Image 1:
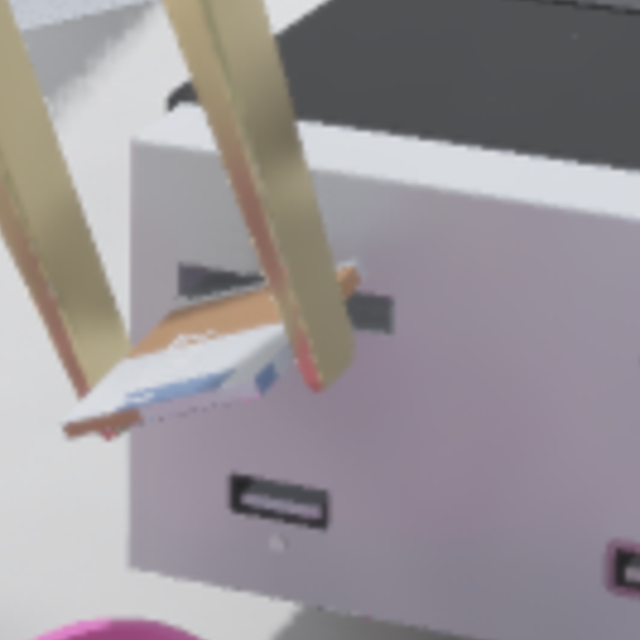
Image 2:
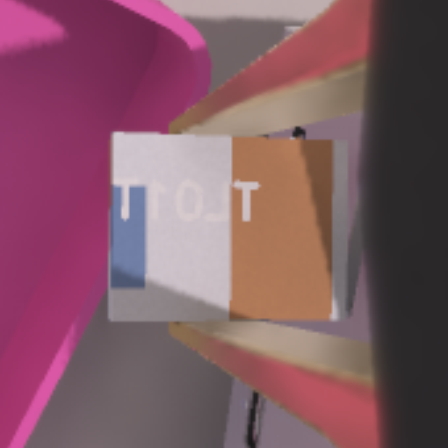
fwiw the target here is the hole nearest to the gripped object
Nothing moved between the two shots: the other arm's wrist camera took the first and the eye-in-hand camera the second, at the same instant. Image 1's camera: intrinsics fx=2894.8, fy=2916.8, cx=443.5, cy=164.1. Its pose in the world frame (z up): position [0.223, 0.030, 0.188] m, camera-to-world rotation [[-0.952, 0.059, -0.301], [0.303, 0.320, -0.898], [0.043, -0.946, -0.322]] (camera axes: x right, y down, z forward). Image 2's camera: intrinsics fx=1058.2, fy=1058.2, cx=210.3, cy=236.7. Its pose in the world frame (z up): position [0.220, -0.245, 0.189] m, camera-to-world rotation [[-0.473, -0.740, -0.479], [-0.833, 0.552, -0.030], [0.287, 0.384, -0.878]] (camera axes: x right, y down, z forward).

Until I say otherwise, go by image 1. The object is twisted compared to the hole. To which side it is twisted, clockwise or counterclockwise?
Counterclockwise
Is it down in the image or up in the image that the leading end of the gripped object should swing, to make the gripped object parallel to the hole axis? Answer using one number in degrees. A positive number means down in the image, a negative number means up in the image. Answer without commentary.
3.7
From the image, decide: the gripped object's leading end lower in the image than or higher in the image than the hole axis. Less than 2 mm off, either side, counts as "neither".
Higher
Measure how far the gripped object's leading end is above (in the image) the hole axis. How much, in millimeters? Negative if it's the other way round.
2.5
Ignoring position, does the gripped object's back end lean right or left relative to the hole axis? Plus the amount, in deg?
0.6° right
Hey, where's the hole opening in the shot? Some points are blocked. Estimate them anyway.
(284, 299)
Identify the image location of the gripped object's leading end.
(272, 288)
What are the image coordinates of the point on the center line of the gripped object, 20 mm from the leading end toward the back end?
(204, 361)
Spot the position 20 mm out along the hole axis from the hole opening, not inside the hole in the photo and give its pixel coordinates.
(214, 361)
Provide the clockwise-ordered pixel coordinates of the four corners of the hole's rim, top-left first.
(179, 263), (392, 299), (391, 335), (178, 298)
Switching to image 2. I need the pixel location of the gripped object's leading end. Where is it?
(345, 230)
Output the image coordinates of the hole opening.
(359, 224)
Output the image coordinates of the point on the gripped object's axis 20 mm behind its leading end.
(201, 228)
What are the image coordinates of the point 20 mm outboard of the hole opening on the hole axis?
(222, 223)
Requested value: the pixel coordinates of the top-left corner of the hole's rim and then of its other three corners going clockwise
(369, 128), (383, 138), (350, 316), (338, 303)
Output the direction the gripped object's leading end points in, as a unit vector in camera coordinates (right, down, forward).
[0.97, 0.01, 0.25]
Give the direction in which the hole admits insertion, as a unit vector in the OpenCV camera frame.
[0.95, 0.00, 0.31]
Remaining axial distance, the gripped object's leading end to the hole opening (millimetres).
3.3 mm
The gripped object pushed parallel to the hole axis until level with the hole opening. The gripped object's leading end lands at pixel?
(367, 230)
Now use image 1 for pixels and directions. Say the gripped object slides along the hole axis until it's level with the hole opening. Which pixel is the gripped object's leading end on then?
(283, 278)
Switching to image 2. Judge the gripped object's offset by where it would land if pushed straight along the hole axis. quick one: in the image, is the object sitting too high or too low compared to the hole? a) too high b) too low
b
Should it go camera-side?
No.
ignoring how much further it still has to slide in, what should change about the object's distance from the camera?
make it farther
